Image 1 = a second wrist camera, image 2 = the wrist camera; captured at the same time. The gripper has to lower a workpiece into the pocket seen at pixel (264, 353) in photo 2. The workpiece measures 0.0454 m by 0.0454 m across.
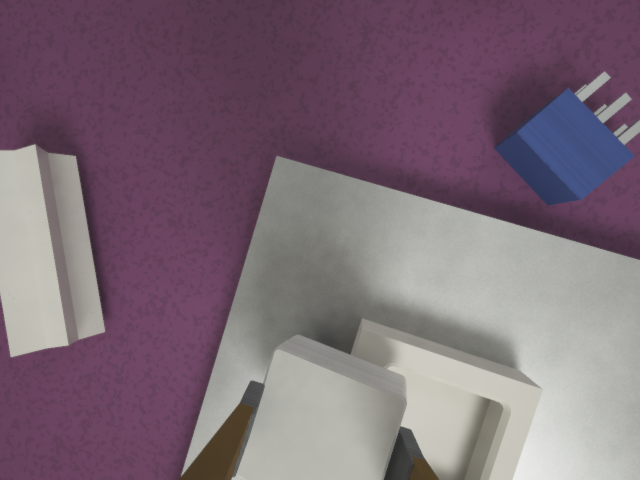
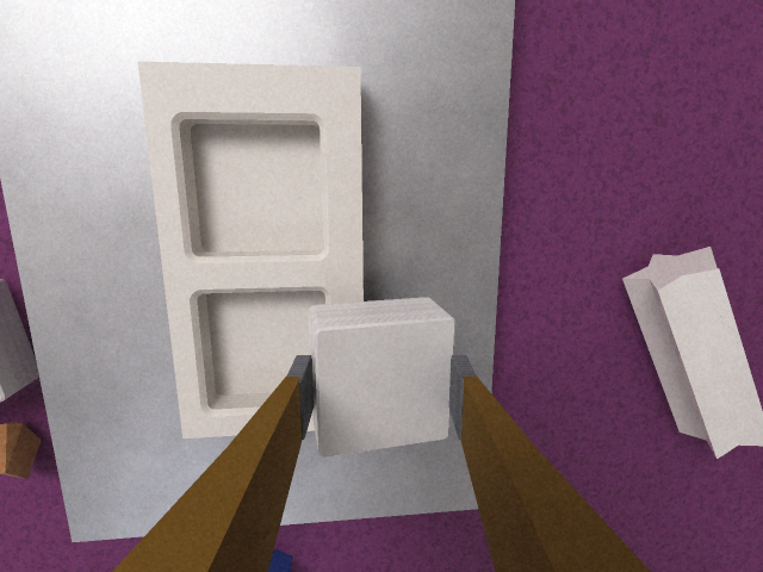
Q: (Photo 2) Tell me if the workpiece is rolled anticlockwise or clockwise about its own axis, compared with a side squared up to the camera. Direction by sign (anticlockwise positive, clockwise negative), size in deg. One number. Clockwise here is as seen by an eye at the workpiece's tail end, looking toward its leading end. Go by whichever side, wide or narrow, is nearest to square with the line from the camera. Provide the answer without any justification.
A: -25
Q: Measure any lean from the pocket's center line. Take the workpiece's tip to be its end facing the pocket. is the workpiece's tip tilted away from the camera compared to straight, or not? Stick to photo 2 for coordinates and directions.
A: no
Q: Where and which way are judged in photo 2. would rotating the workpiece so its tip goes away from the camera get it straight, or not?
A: yes
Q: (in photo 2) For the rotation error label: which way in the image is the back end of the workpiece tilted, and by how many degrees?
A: Right, 8°
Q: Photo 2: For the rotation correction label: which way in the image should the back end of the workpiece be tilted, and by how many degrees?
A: Left, 8°
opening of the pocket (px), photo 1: (428, 442)
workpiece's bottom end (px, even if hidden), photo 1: (331, 410)
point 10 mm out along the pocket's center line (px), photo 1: (434, 458)
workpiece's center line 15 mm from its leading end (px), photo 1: (322, 427)
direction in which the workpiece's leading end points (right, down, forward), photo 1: [0.23, 0.08, 0.97]
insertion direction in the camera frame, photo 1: [0.11, -0.01, 0.99]
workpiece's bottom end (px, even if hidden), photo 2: (371, 358)
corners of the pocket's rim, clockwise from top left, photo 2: (194, 295), (325, 291), (328, 405), (206, 412)
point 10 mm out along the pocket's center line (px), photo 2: (260, 363)
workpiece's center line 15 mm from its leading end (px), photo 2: (381, 377)
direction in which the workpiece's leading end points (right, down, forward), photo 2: [-0.24, -0.27, 0.93]
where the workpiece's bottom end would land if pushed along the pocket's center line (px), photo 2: (370, 352)
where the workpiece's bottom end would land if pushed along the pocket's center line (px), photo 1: (332, 403)
